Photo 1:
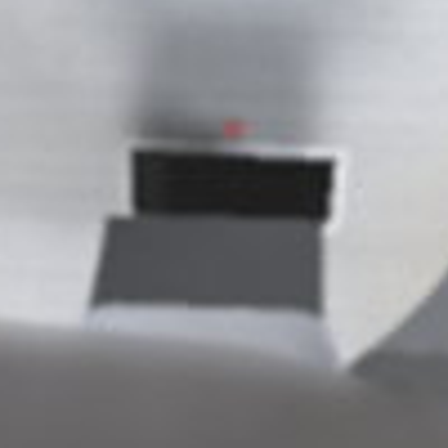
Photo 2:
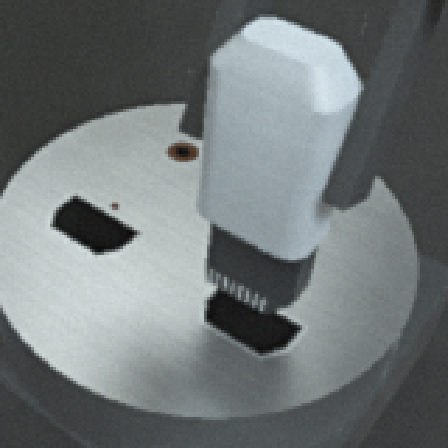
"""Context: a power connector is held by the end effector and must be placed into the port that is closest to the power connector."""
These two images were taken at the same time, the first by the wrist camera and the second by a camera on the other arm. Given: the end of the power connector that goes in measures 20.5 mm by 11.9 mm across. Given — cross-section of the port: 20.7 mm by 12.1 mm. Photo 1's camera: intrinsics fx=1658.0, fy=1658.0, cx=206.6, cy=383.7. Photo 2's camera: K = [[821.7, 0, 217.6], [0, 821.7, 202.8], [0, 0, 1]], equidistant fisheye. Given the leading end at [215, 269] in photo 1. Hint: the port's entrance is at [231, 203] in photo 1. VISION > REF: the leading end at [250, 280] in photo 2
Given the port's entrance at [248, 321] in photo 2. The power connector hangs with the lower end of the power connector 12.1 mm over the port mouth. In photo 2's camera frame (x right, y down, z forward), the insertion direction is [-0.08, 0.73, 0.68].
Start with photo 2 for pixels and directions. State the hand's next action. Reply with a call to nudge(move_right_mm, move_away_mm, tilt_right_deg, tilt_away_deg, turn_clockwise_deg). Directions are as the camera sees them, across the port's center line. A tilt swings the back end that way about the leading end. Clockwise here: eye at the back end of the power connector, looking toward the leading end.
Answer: nudge(0.9, -0.7, -1, -2, 1)
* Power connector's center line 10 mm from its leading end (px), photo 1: [209, 329]
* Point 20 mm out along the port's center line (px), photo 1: [222, 321]
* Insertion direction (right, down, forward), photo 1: [0.05, -0.63, 0.77]
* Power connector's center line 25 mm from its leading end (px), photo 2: [267, 186]
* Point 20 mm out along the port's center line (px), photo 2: [259, 257]
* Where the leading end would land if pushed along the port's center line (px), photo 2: [244, 318]
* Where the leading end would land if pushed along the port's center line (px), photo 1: [221, 200]
